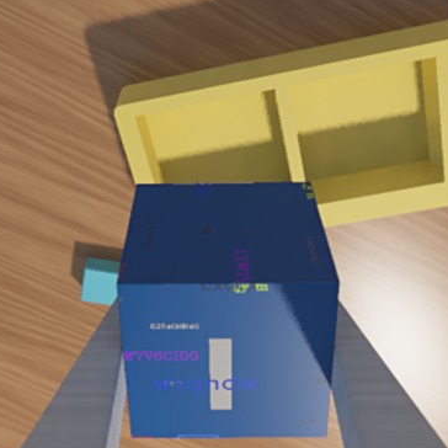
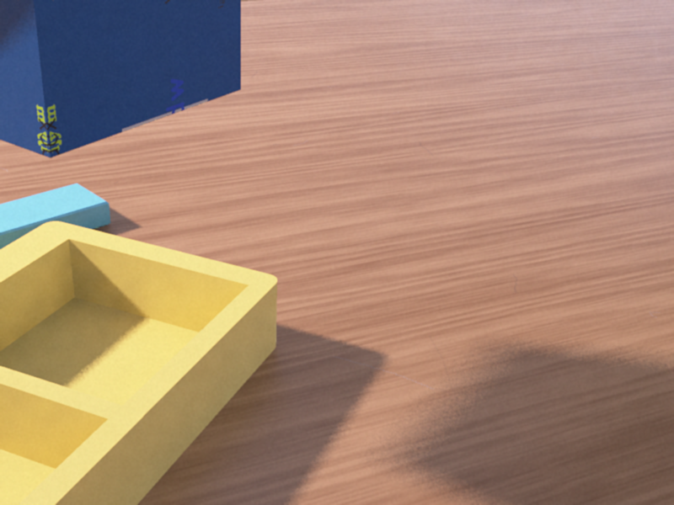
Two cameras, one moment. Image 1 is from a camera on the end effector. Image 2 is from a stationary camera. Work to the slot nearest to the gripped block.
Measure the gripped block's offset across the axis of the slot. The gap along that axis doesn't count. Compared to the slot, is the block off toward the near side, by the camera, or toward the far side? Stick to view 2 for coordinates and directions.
Toward the far side, 0.7 mm.
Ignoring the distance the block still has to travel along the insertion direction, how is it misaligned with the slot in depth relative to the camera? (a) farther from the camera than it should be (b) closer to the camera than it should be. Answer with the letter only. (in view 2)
a
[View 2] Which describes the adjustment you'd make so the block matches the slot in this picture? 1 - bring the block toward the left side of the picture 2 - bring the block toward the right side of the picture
2
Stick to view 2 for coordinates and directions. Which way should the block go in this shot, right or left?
It should go right.
